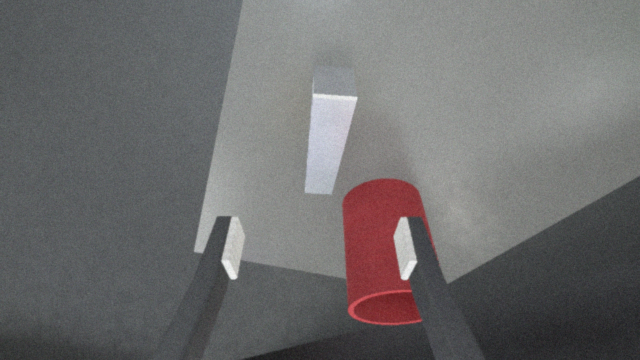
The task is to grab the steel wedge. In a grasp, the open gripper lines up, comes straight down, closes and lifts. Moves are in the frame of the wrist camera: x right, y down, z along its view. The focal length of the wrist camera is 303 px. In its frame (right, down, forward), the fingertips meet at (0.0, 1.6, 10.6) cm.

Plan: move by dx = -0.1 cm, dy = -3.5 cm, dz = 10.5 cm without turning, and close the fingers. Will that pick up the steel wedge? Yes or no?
Yes
